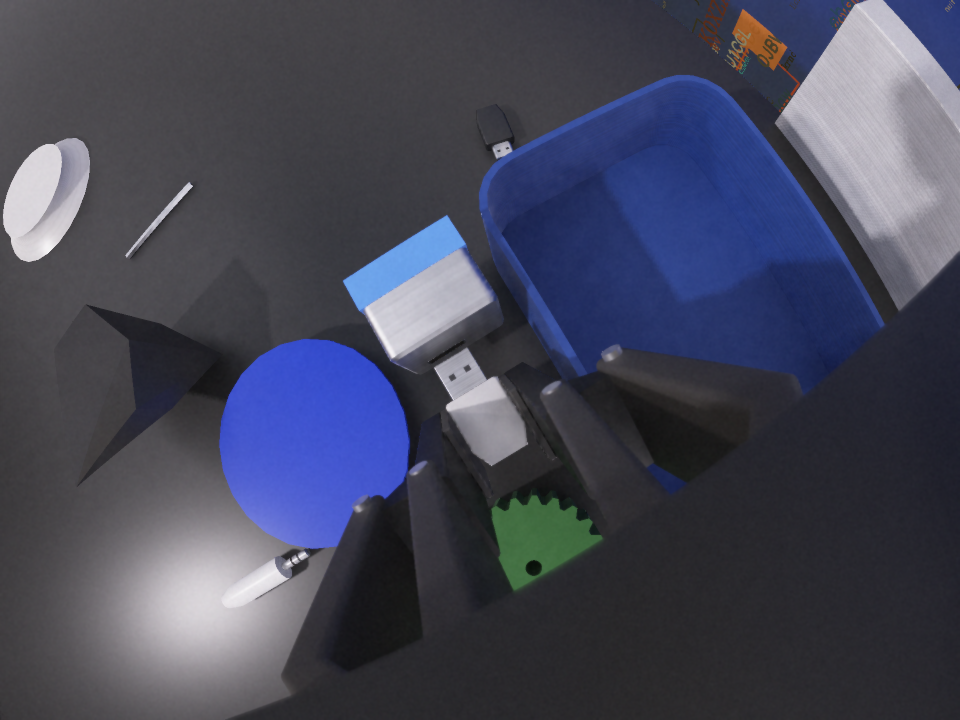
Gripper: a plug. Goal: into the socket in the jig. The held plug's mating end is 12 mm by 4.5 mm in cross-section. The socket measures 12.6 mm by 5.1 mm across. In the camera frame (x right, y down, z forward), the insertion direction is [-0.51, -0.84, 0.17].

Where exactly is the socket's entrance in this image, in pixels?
[447, 352]
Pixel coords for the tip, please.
[451, 358]
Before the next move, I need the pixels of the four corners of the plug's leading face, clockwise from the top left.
[433, 367], [467, 346], [468, 349], [435, 369]
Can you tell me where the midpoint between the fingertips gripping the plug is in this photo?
[491, 423]
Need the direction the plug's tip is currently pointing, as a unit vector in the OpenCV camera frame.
[-0.51, -0.84, 0.17]
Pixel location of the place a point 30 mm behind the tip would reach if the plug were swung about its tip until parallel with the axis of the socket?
[501, 442]
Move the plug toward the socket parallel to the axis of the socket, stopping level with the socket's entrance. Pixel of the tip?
[446, 349]
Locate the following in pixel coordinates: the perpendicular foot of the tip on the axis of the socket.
[452, 360]
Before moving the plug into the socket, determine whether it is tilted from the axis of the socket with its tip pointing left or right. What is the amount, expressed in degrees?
0°
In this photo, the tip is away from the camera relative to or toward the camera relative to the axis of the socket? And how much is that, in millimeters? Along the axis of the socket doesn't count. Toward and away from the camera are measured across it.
Toward, 3.9 mm
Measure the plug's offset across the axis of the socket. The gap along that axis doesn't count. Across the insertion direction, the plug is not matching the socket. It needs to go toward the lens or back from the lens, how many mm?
Back from the lens, 3.9 mm.
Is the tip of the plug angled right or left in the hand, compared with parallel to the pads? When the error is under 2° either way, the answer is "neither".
neither
